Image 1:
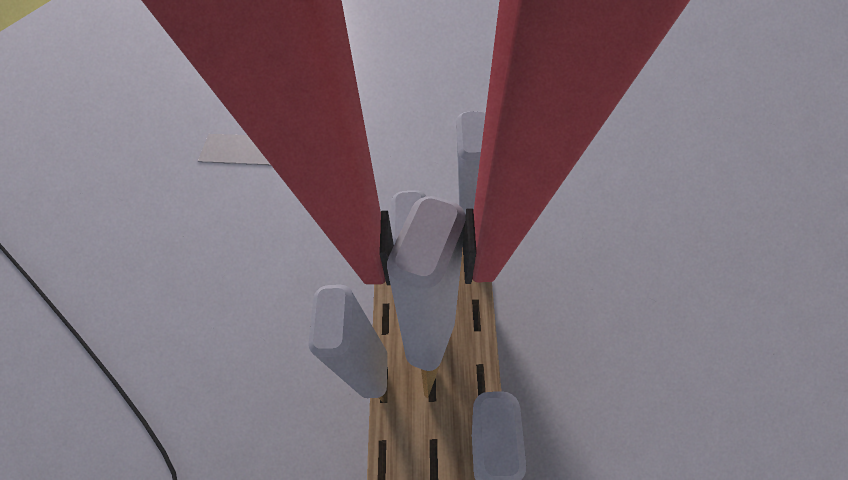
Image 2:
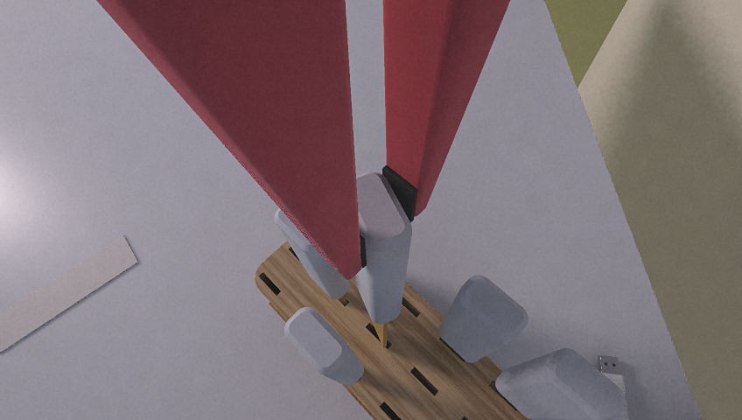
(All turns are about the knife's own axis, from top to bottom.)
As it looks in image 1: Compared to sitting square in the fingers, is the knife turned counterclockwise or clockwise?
clockwise
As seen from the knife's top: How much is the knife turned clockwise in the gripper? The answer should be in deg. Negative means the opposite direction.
22
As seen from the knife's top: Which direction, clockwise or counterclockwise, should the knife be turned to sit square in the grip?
counterclockwise
